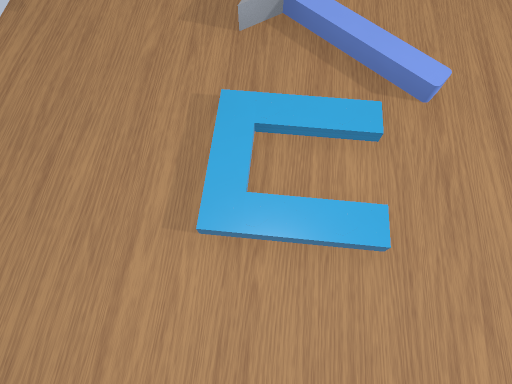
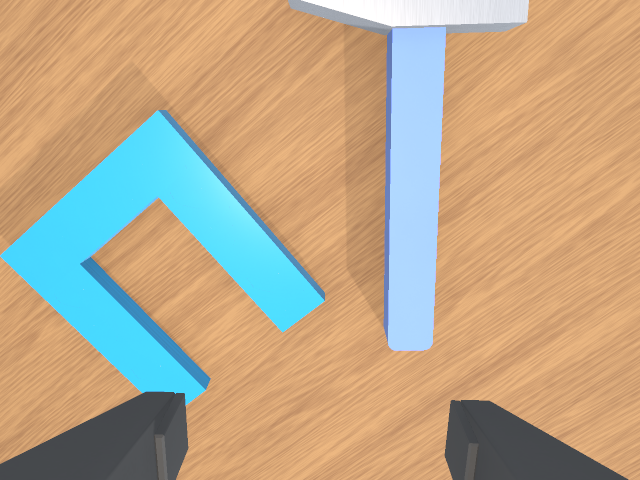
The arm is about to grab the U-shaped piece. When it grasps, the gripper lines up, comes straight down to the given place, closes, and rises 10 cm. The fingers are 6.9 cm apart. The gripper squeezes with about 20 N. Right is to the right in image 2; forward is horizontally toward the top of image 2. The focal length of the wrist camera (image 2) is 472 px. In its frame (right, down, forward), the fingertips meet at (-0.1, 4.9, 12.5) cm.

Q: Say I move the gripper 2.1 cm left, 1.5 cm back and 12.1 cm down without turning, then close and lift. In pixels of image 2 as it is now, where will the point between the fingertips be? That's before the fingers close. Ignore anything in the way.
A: (281, 298)

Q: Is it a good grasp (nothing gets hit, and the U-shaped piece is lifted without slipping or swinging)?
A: No
